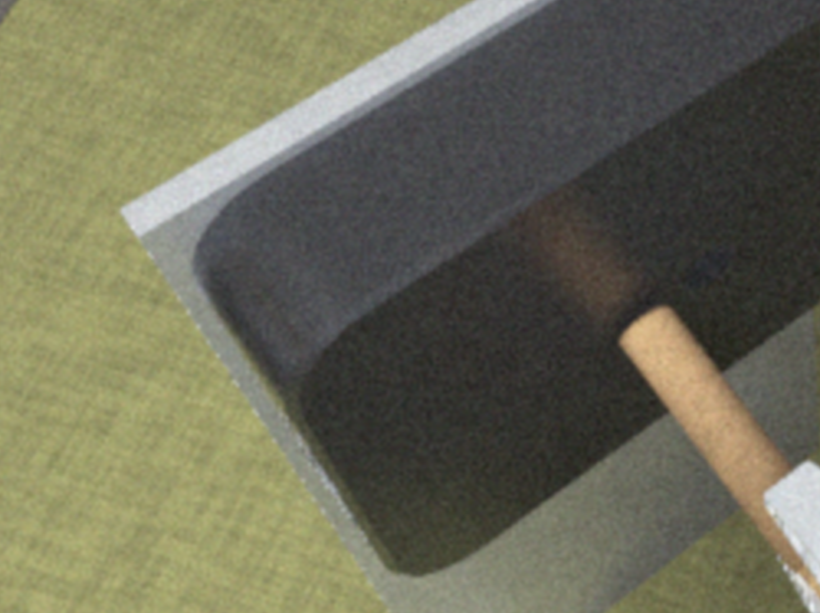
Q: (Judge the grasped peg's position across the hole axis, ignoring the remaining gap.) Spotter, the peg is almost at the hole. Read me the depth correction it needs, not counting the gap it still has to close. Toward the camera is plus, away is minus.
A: -2.1 mm
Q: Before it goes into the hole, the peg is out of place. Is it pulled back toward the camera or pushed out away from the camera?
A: Pulled back
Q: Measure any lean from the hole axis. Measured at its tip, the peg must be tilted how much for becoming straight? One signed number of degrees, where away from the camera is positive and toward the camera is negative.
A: +12°
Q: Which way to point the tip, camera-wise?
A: Away from the camera.
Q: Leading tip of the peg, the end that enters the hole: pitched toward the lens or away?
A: Toward the lens
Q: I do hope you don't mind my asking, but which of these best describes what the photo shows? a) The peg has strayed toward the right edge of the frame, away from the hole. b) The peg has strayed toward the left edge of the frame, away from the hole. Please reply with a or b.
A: b
